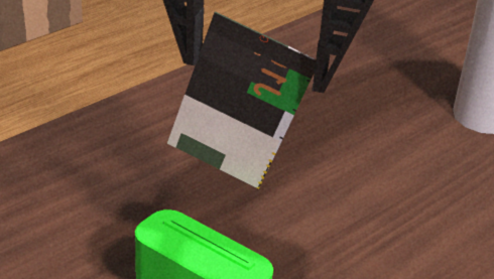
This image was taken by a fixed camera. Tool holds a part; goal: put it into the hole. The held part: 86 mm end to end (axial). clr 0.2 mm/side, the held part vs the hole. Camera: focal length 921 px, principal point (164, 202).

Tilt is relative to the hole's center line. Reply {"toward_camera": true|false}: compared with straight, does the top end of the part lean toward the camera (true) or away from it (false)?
{"toward_camera": true}
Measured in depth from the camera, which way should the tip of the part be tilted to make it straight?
Toward the camera
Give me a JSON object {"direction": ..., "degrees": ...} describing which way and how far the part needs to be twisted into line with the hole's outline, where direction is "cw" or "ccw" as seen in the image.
{"direction": "cw", "degrees": 18}
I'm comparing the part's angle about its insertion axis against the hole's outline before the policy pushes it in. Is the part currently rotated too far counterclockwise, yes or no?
Yes.
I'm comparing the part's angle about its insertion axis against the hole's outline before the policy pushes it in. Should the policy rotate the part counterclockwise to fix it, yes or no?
No.
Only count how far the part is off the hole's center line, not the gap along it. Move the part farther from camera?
No
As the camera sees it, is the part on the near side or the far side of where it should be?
the far side
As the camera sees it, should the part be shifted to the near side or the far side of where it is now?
the near side
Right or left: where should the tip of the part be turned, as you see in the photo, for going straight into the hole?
right
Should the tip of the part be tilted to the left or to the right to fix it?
The tip should be tilted to the right.
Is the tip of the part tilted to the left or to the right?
The tip is tilted to the left.
